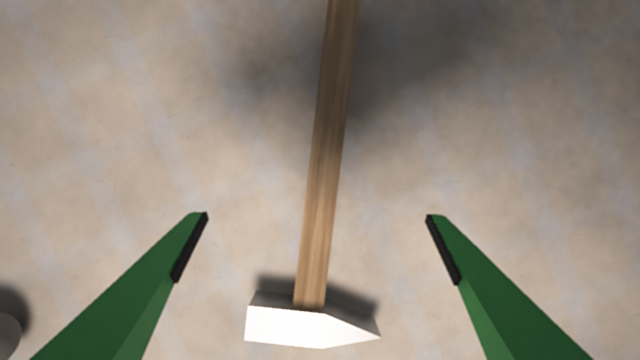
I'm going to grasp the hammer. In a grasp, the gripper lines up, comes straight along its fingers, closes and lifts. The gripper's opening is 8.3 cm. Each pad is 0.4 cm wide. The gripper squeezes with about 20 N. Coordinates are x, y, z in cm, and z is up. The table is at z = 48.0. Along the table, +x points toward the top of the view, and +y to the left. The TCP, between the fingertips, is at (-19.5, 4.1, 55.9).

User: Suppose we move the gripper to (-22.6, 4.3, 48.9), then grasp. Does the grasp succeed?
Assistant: Yes.

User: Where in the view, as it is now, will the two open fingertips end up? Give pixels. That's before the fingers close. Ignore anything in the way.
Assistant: (249, 244) and (379, 245)

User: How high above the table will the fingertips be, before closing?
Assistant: 0.9 cm
